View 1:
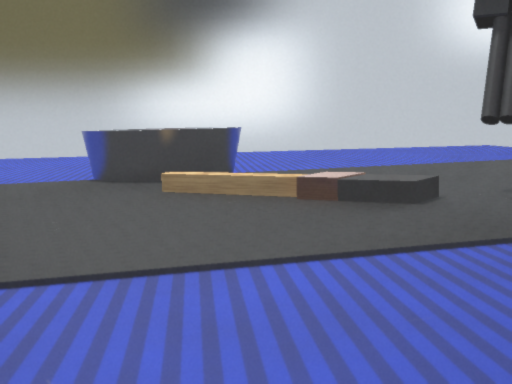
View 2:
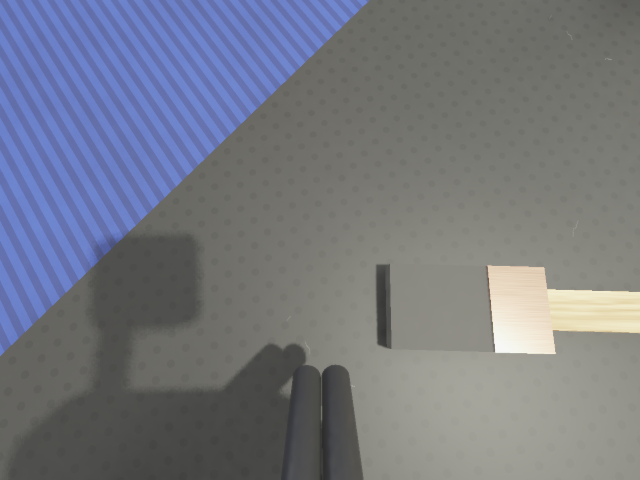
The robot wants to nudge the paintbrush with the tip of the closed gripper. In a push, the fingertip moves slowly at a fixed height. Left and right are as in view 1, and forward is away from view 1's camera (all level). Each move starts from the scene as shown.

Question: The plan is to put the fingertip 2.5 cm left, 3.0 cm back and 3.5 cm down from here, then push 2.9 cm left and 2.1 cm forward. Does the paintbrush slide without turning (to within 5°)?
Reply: Yes

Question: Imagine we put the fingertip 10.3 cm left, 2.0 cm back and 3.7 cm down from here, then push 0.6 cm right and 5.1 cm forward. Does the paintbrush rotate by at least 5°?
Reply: Yes

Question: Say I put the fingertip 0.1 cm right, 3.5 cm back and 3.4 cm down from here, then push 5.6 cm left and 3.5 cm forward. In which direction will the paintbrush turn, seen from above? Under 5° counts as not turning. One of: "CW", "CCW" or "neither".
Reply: neither
